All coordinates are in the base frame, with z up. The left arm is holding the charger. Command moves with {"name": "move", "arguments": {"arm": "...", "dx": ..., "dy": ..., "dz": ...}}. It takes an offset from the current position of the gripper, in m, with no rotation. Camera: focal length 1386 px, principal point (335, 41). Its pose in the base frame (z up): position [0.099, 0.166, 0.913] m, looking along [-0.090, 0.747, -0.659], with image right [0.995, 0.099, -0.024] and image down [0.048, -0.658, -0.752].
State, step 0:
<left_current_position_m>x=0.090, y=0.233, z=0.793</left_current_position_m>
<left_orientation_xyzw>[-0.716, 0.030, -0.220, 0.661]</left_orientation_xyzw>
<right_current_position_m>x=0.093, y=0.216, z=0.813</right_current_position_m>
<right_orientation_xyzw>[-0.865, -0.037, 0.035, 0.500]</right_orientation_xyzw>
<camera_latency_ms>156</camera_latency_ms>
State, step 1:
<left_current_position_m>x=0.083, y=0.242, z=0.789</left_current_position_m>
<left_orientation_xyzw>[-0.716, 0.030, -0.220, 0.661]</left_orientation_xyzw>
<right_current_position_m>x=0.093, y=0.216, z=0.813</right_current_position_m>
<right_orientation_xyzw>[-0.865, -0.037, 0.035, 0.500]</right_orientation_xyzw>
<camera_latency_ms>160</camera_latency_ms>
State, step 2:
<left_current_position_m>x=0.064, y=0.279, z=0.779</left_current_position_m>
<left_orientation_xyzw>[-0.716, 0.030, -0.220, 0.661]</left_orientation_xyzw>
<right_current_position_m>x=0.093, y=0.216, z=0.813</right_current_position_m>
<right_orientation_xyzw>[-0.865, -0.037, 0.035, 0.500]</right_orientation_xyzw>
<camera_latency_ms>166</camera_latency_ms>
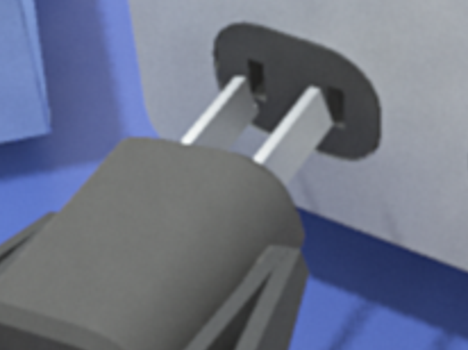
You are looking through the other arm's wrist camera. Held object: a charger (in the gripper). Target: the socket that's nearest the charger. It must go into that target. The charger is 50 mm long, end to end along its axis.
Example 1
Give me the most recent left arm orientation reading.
[-0.716, 0.030, -0.220, 0.661]
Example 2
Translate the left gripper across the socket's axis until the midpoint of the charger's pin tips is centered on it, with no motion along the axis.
{"name": "move", "arguments": {"arm": "left", "dx": 0.000, "dy": 0.000, "dz": -0.002}}
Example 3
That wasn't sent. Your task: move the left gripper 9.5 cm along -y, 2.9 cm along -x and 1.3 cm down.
{"name": "move", "arguments": {"arm": "left", "dx": -0.029, "dy": -0.095, "dz": -0.013}}
